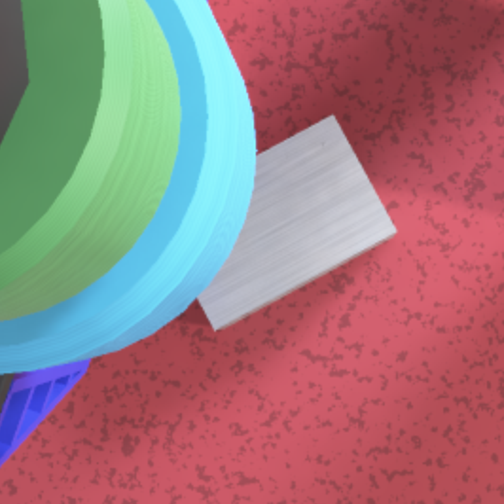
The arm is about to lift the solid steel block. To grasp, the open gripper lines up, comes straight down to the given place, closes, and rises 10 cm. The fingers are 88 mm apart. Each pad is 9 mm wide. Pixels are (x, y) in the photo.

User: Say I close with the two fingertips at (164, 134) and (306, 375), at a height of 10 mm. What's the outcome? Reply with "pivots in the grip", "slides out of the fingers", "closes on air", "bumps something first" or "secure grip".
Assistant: secure grip
